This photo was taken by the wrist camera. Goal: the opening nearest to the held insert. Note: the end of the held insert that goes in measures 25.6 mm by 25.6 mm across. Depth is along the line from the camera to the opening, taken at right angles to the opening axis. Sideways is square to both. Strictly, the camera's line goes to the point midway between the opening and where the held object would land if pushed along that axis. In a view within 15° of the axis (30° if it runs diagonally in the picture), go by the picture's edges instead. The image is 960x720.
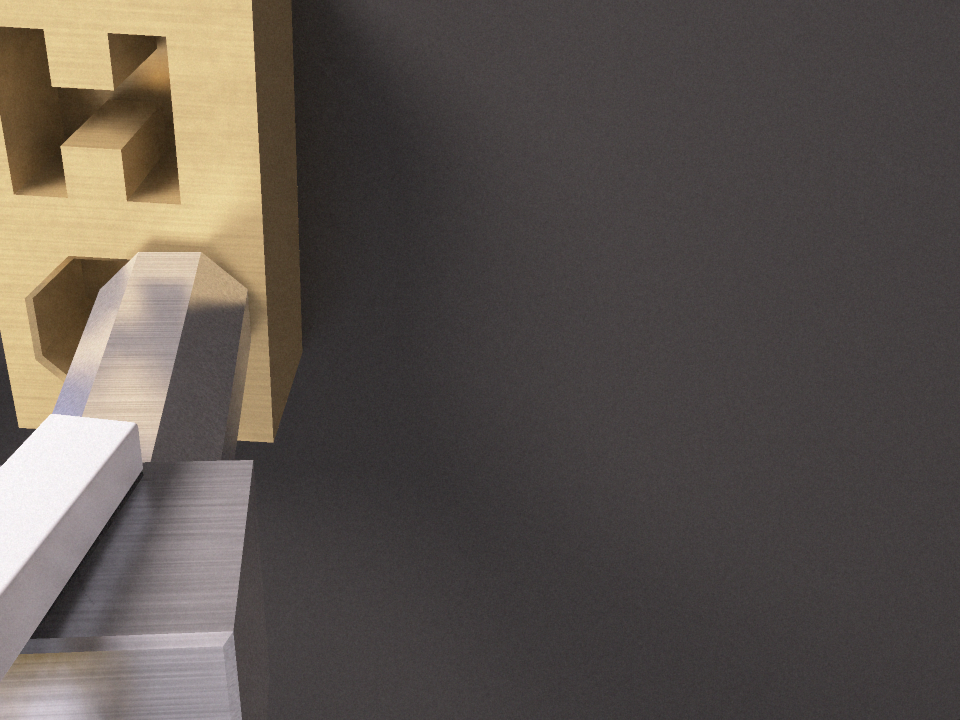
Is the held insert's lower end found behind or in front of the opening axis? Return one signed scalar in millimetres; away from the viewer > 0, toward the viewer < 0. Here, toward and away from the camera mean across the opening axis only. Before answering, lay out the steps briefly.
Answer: Tip at (177,313), opening at (115,334)
Gap along the axis ≈ 1.8 mm
Pushed straight in, it lands at (180,308)
Its miss has a component of 54.3 px toward the viewer
Scale that way ≈ 4.58 px/mm
Offset = 54.3 / 4.58 = 11.9 mm
=> -11.9

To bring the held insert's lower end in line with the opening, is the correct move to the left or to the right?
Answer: Left

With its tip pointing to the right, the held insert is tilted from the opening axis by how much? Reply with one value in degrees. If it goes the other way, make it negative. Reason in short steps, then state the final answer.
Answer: Tip at (177,313)
50 mm back along its center line: (131,493)
If it were straight, that would be at (85,481)
The difference has a component of 45.9 px to the right
At about 7.26 px/mm, that's 45.9 / 7.26 = 6.3 mm
Its back end leans asin(6.3 / 50) = 7° that way, so its tip points to the left
=> -7

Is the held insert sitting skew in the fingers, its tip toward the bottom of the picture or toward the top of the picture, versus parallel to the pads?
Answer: Up
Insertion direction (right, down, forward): [0.02, -0.51, 0.86]
